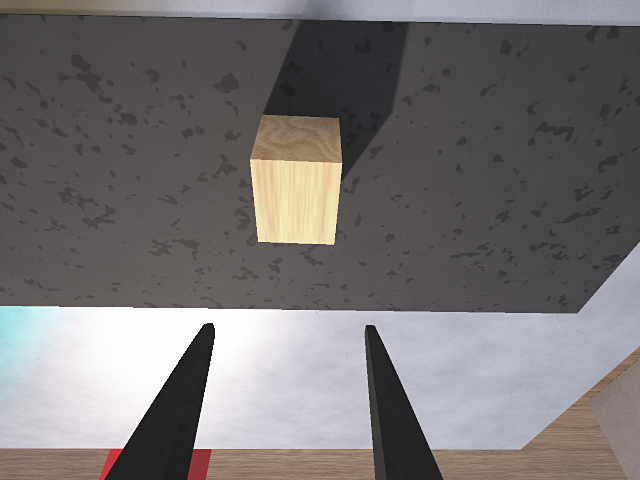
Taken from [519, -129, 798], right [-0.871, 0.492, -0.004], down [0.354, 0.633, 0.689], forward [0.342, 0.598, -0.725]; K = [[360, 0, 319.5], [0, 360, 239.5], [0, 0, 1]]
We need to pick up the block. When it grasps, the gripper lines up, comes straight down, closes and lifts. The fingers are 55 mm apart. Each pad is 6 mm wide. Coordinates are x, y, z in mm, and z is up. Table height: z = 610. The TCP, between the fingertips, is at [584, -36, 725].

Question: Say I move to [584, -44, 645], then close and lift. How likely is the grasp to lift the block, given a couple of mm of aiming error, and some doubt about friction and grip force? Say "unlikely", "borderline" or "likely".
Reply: likely

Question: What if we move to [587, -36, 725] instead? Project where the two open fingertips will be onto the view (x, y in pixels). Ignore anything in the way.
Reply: [208, 329] and [358, 330]

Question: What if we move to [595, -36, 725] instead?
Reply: [192, 334] and [339, 336]
